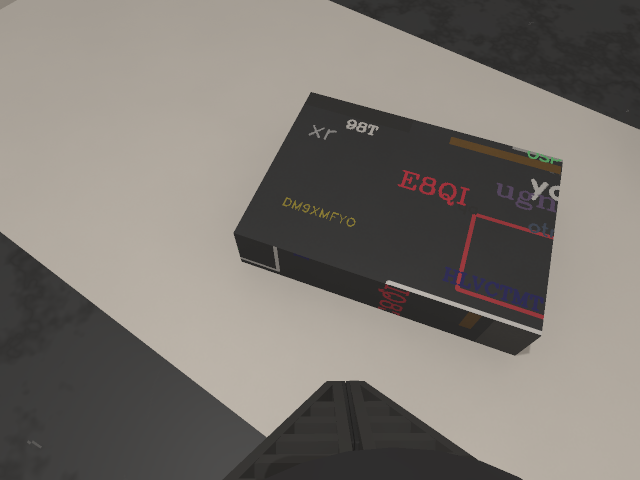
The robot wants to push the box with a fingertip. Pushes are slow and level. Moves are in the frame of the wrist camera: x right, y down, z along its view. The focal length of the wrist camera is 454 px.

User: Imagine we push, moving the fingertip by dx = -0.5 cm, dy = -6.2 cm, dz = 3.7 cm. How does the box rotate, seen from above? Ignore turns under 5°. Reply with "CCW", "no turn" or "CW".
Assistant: CW

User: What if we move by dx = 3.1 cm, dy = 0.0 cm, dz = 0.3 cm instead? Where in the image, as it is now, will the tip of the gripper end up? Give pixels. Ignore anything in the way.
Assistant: [445, 385]
